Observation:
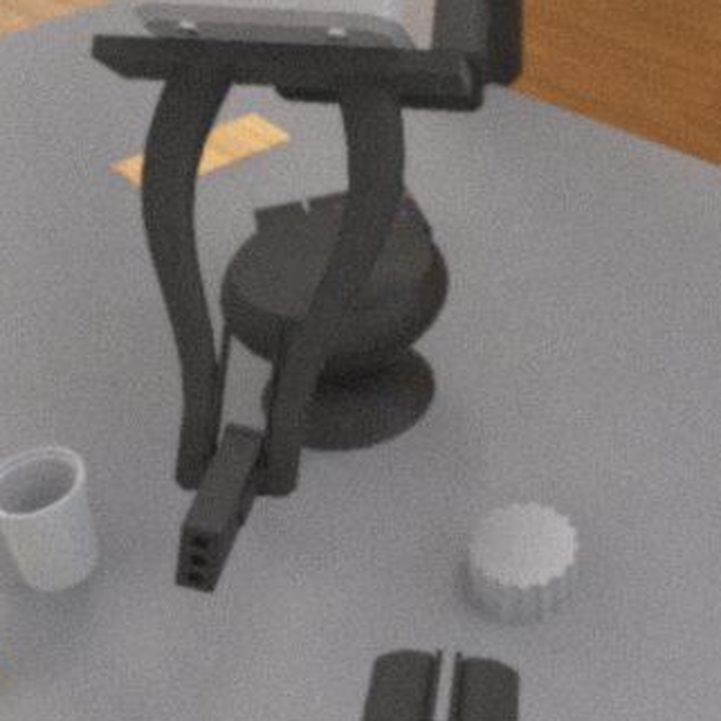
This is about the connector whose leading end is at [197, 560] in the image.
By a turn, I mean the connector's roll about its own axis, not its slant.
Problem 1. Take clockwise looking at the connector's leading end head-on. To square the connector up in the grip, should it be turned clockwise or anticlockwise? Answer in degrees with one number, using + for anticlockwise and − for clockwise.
15

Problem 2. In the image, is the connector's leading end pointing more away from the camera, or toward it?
toward
